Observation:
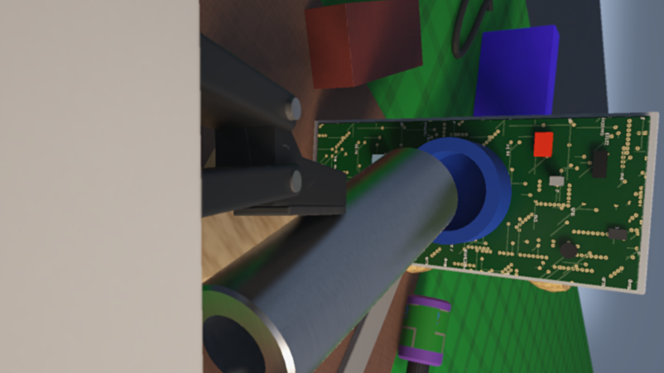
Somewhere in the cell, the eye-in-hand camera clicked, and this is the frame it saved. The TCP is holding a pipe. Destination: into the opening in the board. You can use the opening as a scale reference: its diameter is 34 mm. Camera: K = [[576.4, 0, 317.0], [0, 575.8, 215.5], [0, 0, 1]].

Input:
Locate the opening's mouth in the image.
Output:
(446, 191)
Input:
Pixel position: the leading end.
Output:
(412, 192)
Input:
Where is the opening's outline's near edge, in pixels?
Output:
(486, 192)
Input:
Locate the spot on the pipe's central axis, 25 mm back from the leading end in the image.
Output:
(379, 221)
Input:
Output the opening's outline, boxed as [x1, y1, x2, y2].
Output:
[409, 151, 486, 231]
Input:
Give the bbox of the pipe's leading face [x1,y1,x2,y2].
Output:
[370, 147, 457, 235]
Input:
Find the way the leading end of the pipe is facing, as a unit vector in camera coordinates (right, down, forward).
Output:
[0.54, -0.40, 0.74]
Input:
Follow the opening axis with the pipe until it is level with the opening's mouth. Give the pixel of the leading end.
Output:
(453, 194)
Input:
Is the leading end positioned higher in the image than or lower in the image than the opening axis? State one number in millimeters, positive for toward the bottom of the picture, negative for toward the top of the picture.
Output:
1
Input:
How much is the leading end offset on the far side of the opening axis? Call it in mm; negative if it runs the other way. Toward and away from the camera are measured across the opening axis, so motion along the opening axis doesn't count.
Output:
-3
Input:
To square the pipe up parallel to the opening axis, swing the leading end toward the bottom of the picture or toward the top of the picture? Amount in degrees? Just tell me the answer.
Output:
23° down
